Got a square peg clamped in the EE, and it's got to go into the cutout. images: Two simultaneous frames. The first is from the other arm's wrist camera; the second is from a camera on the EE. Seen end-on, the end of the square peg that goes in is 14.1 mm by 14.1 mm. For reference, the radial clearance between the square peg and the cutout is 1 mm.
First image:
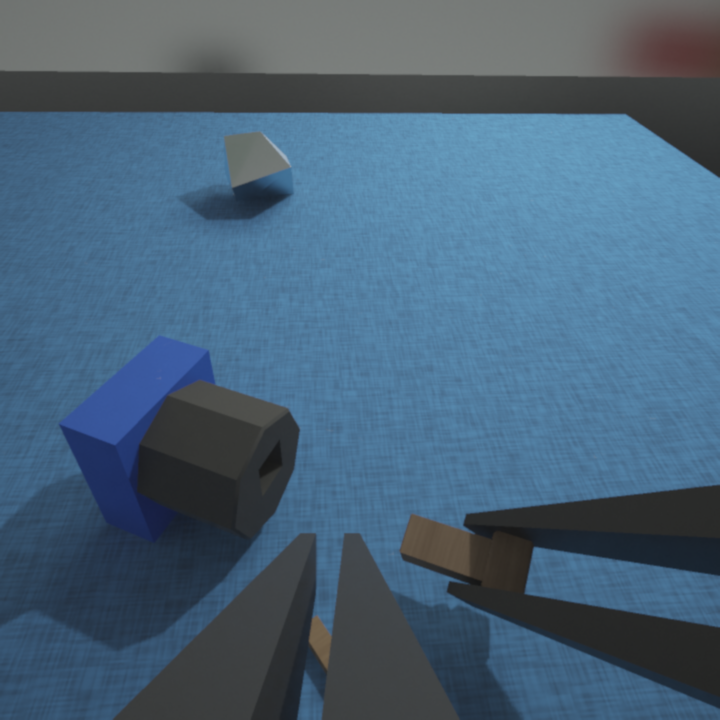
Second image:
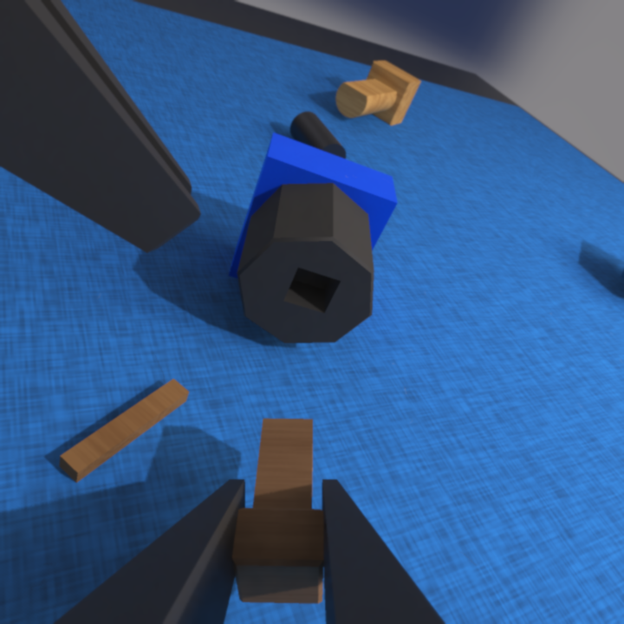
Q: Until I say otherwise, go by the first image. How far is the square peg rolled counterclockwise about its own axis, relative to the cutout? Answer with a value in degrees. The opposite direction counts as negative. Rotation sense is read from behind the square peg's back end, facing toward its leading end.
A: +20.3
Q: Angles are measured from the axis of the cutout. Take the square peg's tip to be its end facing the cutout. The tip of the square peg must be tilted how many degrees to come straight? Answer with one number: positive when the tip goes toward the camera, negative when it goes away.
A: +1.7°
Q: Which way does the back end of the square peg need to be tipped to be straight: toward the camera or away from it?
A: The back end needs to be tipped away from the camera.
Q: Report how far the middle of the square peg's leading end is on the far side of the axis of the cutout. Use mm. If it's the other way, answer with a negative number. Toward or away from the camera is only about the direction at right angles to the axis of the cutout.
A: +8.5
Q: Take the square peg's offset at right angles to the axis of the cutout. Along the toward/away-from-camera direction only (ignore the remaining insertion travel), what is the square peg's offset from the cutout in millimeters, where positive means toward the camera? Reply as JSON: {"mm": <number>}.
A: {"mm": -8.5}
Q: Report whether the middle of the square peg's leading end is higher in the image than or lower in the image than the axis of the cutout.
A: Lower
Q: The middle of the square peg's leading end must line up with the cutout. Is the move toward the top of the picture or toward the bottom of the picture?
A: Up
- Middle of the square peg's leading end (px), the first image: (406, 536)
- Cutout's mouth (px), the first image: (271, 467)
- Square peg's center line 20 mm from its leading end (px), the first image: (460, 555)
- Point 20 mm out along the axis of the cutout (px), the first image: (318, 484)
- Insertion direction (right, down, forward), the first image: [-0.93, -0.26, 0.27]
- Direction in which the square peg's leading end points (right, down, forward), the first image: [-0.93, -0.23, 0.29]
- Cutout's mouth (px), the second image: (311, 291)
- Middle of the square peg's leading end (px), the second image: (288, 433)
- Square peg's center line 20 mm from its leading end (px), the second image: (284, 495)
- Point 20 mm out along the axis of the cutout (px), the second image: (309, 327)
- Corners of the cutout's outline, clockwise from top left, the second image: (298, 267), (340, 280), (324, 313), (283, 300)
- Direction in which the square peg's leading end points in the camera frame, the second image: [0.02, -0.61, 0.79]
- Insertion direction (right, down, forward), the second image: [0.03, -0.64, 0.77]
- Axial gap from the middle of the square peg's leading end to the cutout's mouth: 55.5 mm
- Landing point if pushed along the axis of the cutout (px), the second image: (298, 311)
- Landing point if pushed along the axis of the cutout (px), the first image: (271, 487)
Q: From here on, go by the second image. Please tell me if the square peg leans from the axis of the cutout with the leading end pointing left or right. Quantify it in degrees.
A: 0.8° left
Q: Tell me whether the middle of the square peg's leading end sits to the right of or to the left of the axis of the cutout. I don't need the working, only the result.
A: Left
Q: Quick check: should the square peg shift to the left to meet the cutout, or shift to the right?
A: It should shift to the right.
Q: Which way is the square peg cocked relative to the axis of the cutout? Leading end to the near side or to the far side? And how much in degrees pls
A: 2.0° to the far side
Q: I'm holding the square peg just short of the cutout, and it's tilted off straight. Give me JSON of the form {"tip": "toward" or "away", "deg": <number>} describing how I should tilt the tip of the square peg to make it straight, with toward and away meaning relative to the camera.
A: {"tip": "toward", "deg": 2.0}
